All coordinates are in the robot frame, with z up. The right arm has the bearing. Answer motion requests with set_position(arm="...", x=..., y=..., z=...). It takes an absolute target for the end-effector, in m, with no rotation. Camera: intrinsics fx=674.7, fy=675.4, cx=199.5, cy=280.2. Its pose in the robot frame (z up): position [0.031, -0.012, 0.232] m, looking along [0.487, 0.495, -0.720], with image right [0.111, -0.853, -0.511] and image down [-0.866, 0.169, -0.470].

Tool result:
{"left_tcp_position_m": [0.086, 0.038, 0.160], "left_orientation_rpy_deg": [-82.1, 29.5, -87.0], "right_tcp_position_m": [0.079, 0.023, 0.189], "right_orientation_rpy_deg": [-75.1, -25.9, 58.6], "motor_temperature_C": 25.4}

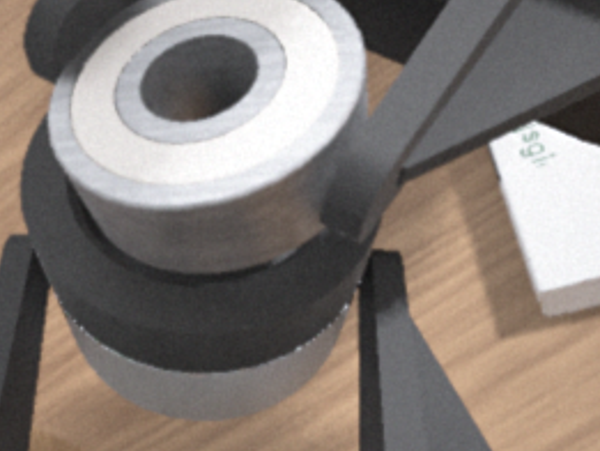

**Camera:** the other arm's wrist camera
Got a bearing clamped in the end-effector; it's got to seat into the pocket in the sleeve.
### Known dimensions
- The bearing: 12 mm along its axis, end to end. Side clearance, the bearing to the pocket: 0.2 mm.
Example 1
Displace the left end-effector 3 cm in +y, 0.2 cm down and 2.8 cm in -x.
set_position(arm="left", x=0.058, y=0.068, z=0.158)

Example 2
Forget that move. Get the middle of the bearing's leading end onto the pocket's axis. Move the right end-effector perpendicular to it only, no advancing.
set_position(arm="right", x=0.084, y=0.026, z=0.191)
